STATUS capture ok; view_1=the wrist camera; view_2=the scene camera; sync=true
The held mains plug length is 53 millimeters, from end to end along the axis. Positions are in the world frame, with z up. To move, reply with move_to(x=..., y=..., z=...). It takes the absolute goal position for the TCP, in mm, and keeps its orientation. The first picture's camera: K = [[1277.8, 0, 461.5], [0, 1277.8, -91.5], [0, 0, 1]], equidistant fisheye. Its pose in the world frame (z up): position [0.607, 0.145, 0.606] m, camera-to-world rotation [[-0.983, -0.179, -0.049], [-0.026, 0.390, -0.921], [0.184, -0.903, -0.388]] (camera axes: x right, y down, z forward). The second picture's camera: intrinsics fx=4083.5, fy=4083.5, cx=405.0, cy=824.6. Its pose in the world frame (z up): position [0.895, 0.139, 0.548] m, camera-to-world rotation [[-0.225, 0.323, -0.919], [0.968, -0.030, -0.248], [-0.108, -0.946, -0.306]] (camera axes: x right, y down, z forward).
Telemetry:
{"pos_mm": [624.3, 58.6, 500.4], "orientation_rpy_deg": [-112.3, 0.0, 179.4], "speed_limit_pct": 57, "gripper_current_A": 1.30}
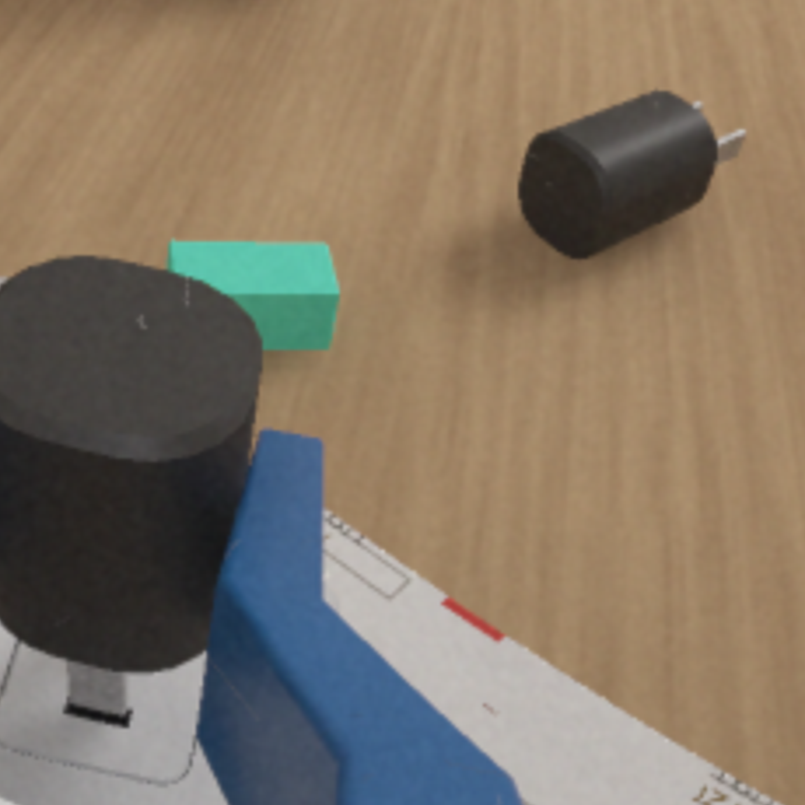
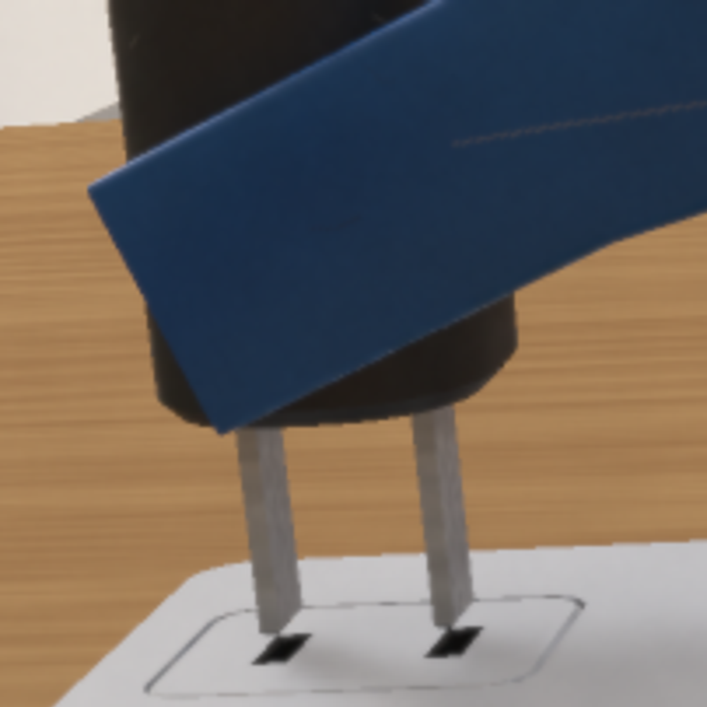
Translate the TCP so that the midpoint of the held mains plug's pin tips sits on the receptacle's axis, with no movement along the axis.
move_to(x=624.4, y=58.4, z=500.4)

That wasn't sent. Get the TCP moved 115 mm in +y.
move_to(x=624.3, y=173.6, z=500.4)
